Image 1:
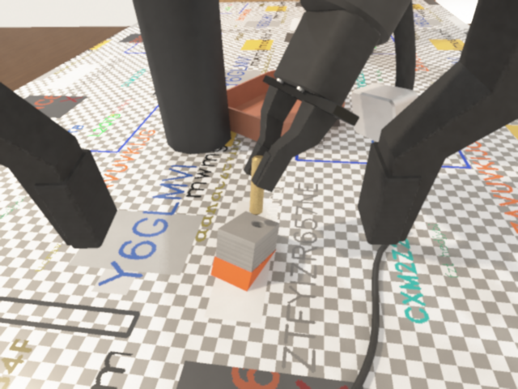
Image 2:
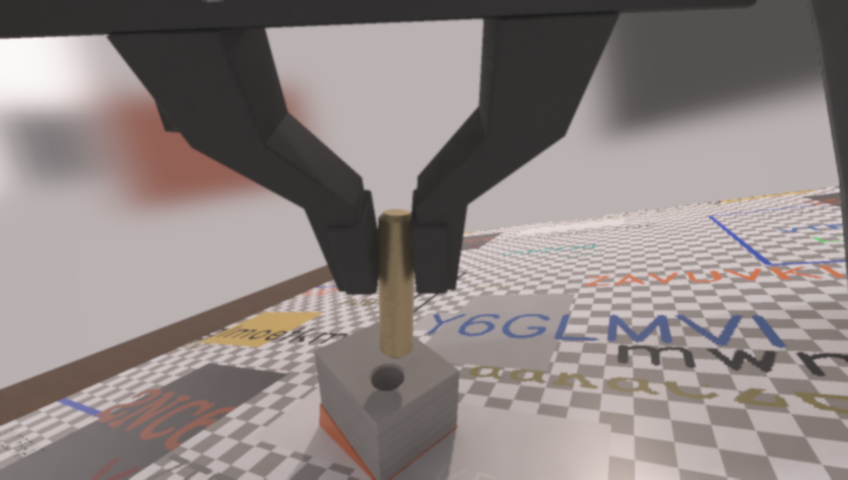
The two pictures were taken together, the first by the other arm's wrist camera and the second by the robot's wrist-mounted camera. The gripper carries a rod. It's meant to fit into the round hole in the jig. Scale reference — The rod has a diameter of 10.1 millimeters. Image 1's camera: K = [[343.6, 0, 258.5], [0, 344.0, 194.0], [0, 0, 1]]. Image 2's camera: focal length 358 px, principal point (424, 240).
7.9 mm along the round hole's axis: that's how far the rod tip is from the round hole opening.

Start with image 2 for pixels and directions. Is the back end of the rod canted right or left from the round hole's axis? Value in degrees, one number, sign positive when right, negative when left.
1.9
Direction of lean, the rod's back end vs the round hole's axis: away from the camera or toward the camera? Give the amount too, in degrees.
away, 2.6°
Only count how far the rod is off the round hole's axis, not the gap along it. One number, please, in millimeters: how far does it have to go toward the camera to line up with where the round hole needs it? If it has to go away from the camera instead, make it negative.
+1.8 mm
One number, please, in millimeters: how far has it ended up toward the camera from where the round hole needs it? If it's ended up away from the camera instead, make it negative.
-1.8 mm
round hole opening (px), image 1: (258, 223)
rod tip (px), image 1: (255, 213)
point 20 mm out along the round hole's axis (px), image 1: (261, 199)
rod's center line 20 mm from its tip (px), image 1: (257, 188)
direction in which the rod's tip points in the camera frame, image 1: [-0.06, 0.92, 0.38]
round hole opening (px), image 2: (387, 376)
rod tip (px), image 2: (396, 351)
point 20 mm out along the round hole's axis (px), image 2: (385, 321)
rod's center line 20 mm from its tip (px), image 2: (396, 292)
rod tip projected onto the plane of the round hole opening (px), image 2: (397, 371)
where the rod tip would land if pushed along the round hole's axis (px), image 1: (254, 222)
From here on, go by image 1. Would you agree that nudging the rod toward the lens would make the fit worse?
No
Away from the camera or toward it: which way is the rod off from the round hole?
away
